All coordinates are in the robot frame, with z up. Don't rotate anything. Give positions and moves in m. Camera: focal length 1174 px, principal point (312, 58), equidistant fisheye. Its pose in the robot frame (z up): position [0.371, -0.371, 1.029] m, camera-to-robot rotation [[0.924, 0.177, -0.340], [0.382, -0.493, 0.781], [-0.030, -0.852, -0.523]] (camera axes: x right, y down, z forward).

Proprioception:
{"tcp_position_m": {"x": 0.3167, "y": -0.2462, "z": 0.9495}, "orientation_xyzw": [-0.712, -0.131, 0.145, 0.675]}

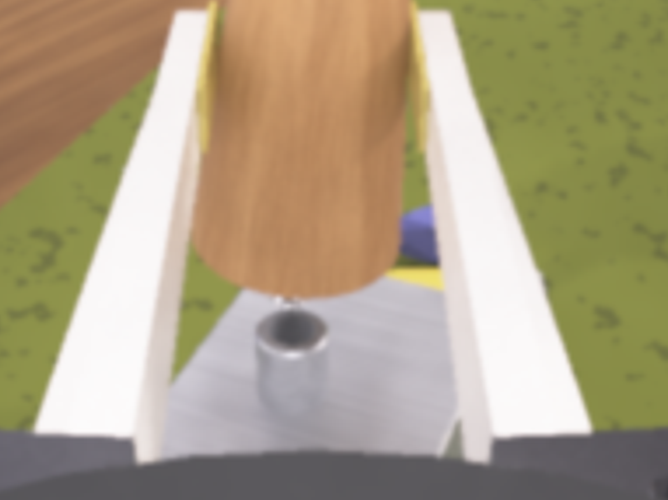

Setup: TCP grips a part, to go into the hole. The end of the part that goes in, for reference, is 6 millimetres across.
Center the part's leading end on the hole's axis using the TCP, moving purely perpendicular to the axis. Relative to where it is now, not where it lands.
{"x": 0.0034, "y": -0.0064, "z": 0.0005}

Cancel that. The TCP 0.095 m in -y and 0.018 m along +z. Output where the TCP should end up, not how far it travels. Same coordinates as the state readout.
{"x": 0.3167, "y": -0.3412, "z": 0.9675}
